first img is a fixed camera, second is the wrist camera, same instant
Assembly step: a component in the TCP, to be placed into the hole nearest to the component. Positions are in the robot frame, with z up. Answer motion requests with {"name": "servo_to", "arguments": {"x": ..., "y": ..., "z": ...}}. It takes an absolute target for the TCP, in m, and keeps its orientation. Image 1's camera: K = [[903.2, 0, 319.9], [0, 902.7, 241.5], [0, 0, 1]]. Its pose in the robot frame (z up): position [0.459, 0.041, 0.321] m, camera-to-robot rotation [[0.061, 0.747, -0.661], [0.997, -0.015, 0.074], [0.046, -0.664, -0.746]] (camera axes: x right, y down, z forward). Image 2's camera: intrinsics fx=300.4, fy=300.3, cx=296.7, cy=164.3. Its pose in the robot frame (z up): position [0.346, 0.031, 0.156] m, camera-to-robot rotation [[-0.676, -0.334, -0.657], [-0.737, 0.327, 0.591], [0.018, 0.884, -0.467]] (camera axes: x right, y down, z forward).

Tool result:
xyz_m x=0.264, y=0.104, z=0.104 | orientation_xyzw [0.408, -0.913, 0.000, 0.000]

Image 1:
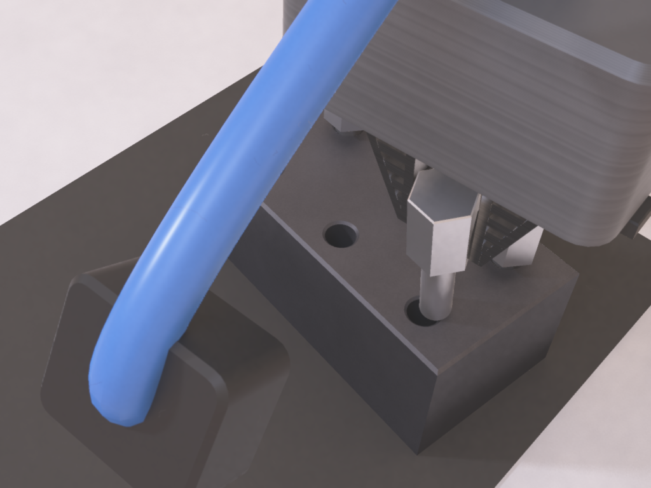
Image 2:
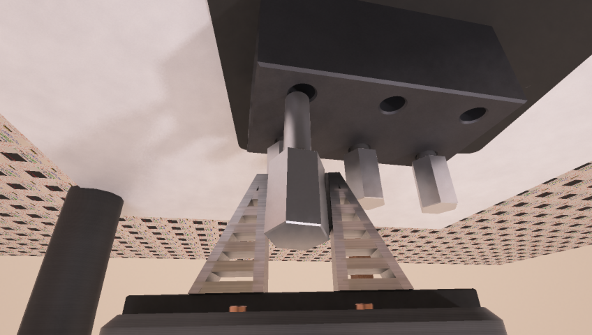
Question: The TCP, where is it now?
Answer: x=0.264, y=0.104, z=0.104

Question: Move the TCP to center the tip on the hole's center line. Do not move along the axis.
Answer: {"name": "servo_to", "arguments": {"x": 0.265, "y": 0.100, "z": 0.104}}
